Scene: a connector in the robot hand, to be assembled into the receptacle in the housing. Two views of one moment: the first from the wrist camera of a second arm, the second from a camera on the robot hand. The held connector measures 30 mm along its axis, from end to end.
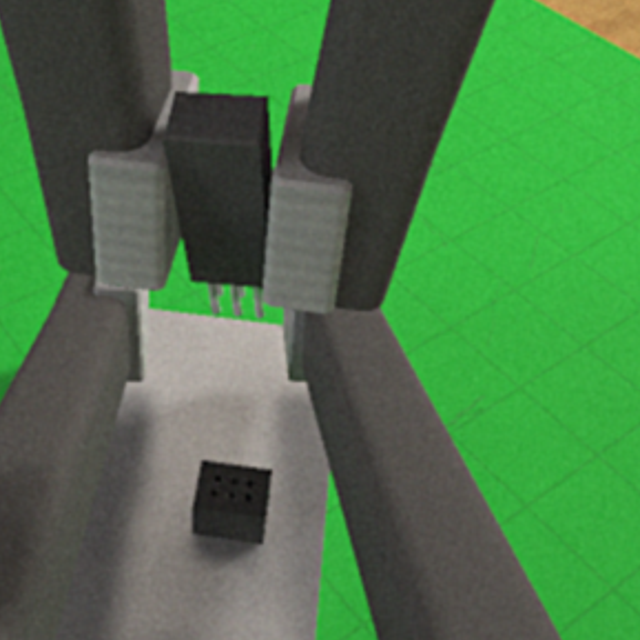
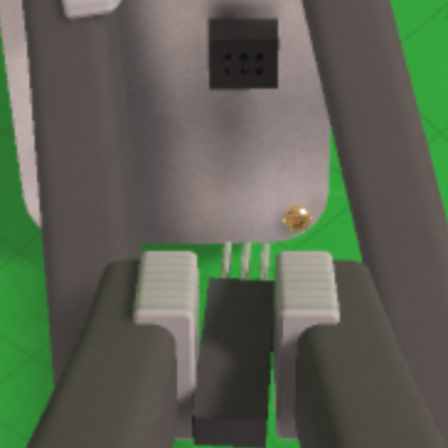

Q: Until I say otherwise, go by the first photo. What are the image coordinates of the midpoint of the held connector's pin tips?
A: (239, 303)
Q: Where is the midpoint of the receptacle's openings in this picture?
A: (232, 488)
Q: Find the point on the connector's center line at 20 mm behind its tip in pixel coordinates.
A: (225, 190)
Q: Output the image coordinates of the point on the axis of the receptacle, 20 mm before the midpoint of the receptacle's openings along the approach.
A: (236, 408)
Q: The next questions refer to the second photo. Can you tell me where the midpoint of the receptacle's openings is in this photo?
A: (243, 64)
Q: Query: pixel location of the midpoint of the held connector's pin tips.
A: (246, 251)
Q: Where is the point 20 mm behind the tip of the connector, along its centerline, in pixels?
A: (235, 366)
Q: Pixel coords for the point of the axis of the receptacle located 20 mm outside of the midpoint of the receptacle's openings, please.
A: (244, 126)
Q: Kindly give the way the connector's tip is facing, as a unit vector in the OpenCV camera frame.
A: [0.07, -0.75, 0.66]
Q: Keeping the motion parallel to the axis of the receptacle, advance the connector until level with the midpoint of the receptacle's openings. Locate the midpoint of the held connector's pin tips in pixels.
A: (244, 90)
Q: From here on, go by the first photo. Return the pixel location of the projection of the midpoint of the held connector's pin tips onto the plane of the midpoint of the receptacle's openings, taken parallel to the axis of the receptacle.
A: (229, 513)
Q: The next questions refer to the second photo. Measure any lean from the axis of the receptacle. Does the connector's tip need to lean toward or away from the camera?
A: It needs to lean away from the camera.
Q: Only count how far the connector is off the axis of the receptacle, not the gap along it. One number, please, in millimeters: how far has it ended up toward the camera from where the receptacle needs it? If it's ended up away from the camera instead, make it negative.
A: -5 mm
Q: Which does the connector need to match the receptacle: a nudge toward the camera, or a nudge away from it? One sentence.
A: It needs a nudge toward the camera.
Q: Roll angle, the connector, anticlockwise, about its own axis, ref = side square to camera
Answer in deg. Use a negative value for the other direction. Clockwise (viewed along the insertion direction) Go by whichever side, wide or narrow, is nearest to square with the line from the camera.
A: +4.0
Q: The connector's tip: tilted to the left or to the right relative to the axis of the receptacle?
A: Right
